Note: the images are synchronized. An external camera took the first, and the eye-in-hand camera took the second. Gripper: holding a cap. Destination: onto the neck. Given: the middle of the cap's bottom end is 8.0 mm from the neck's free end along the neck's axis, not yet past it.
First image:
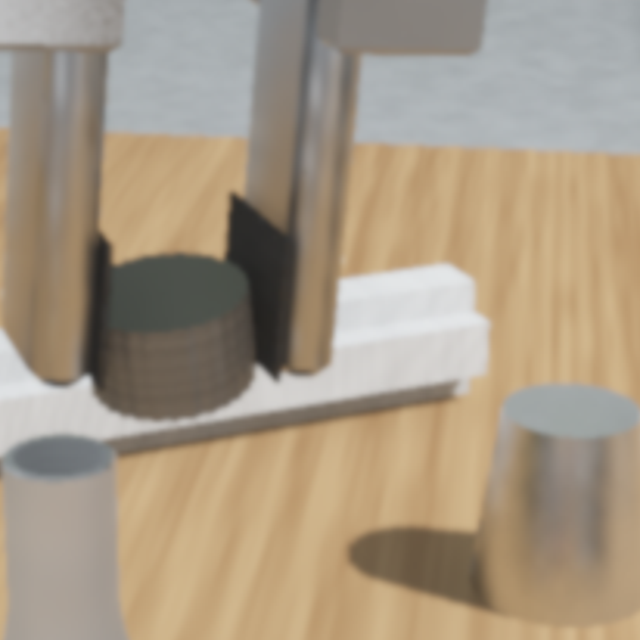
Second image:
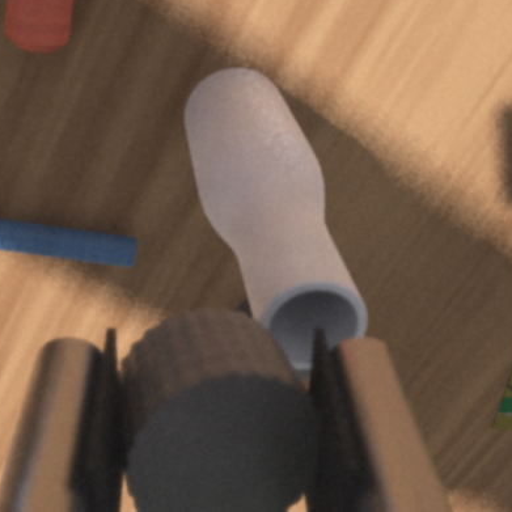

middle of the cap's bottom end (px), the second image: [201, 385]
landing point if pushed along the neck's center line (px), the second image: [195, 340]
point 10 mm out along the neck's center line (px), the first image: [56, 380]
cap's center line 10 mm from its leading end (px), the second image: [222, 445]
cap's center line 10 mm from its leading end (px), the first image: [165, 307]

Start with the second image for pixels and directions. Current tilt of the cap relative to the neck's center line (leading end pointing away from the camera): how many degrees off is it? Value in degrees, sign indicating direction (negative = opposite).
4.6

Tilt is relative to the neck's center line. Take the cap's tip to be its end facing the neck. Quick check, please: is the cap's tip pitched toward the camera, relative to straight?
No
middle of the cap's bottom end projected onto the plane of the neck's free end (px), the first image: [174, 437]
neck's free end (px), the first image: [58, 456]
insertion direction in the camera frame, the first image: [0.00, 0.93, 0.37]
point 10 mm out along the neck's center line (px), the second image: [334, 383]
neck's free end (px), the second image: [313, 327]

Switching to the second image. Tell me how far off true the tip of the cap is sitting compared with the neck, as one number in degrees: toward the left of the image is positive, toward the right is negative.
8.3°
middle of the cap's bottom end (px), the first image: [173, 378]

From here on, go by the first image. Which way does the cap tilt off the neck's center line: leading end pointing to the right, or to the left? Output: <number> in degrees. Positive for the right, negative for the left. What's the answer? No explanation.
5.2

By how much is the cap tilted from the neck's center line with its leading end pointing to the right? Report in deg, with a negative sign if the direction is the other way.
5.2

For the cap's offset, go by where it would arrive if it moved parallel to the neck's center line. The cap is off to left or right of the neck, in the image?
Right
